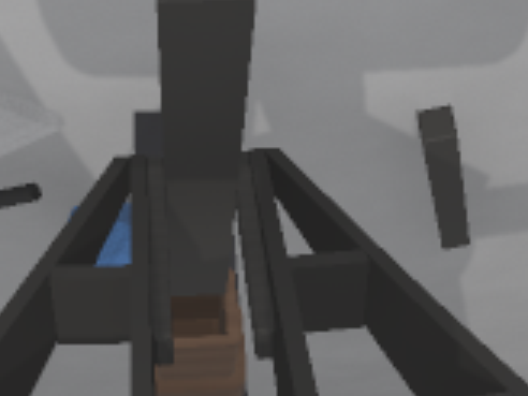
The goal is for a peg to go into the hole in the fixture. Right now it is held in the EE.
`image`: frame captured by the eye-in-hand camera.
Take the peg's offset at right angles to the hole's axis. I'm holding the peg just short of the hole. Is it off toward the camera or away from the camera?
It's off away from the camera.
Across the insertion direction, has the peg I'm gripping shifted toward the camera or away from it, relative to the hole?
It has shifted away from the camera.
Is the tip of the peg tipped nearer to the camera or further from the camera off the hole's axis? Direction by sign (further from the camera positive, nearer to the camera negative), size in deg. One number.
0
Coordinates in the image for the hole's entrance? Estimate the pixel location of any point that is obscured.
[195, 308]
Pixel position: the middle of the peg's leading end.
[196, 271]
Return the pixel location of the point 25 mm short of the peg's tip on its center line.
[198, 206]
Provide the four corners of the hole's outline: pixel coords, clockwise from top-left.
[164, 282], [222, 279], [226, 333], [167, 336]
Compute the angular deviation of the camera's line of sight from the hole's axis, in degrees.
15
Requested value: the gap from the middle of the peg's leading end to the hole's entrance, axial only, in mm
9
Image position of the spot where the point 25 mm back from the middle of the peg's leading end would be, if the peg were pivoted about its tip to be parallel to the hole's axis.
[198, 206]
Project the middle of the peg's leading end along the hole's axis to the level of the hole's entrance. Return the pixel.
[196, 289]
